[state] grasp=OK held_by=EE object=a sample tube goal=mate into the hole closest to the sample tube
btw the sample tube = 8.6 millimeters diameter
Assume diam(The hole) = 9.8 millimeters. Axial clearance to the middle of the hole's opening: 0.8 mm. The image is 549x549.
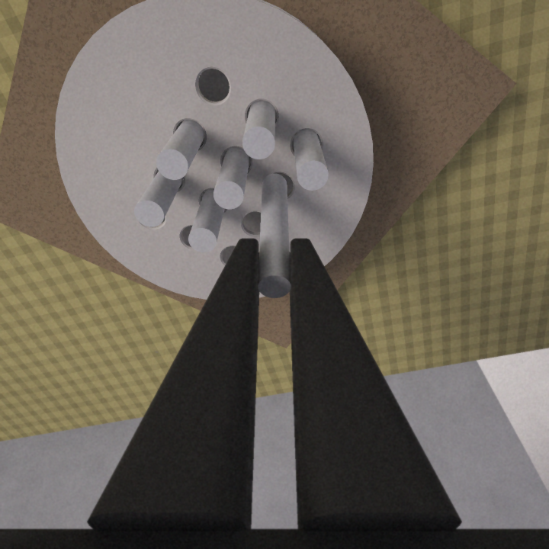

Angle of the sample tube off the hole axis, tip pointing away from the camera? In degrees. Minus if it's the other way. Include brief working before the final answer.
If it were straight, the sample tube would be seen about 22° from end-on
It's seen about 32° from end-on
Its back end leans 32 - 22 = 10° away from the camera, so its tip points toward the camera
=> -10
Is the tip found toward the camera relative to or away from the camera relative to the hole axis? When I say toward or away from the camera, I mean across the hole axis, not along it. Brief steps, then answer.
Tip at (274, 183), hole at (279, 186)
Gap along the axis ≈ 0.8 mm
Pushed straight in, it lands at (274, 182)
Its miss has a component of 4.7 px toward the camera
Scale that way ≈ 2.71 px/mm
Offset = 4.7 / 2.71 = 1.7 mm
=> Toward
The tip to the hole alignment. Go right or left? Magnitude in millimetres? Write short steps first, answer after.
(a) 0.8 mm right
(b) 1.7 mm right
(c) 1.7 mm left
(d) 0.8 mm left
Tip at (274, 183), hole at (279, 186)
Gap along the axis ≈ 0.8 mm
Pushed straight in, it lands at (274, 182)
Its miss has a component of 5.0 px left
Scale that way ≈ 2.86 px/mm
Offset = 5.0 / 2.86 = 1.7 mm
=> b
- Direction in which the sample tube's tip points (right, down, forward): [0.00, -0.70, 0.71]
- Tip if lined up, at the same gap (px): (279, 187)
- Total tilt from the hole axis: 10°
